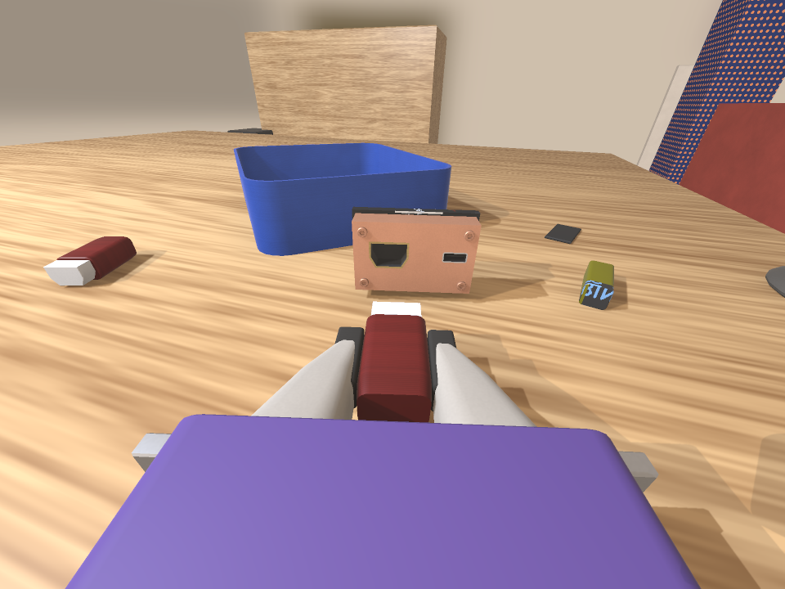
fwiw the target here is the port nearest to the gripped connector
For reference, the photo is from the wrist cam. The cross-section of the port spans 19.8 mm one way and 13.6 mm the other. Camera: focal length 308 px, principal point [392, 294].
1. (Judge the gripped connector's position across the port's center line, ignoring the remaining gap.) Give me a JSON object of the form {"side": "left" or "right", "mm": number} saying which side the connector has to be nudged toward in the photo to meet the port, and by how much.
{"side": "left", "mm": 6}
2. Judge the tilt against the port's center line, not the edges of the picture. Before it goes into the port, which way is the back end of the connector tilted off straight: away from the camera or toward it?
The back end is tilted 2° away from the camera.
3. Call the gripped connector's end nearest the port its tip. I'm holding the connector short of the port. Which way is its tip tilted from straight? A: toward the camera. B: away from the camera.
A
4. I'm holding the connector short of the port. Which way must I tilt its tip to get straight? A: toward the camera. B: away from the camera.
B
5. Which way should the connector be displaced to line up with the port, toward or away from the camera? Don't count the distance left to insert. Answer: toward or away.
toward
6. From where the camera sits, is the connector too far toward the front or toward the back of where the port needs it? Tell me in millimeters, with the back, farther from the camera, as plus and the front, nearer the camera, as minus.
+2 mm
